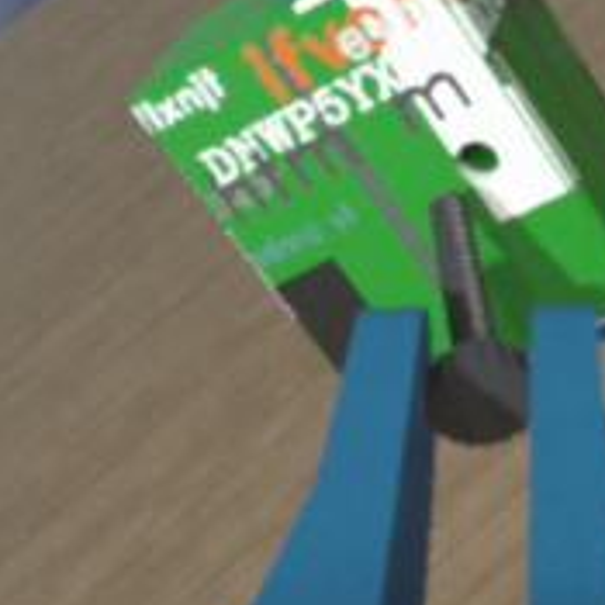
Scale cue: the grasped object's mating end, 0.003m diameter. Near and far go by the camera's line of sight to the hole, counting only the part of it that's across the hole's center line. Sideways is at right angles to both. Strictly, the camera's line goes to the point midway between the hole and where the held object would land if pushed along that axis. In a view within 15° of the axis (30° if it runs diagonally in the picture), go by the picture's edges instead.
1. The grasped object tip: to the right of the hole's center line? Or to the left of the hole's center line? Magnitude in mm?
left, 0.7 mm

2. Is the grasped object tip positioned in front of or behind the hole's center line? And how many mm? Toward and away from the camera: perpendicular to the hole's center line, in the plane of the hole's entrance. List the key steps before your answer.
Leading end at [448, 206], hole at [477, 161]
Gap along the axis ≈ 5.7 mm
Pushed straight in, it lands at [463, 168]
Its miss has a component of 12.4 px away from the viewer
Scale that way ≈ 11.64 px/mm
Offset = 12.4 / 11.64 = 1.1 mm
Final answer: behind, 1.1 mm
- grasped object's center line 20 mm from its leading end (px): [482, 395]
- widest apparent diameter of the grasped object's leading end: 42 px
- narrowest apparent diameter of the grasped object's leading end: 34 px
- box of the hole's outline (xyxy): [454, 140, 500, 181]
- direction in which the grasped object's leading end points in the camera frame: [-0.15, -0.61, 0.78]
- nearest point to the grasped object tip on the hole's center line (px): [462, 198]
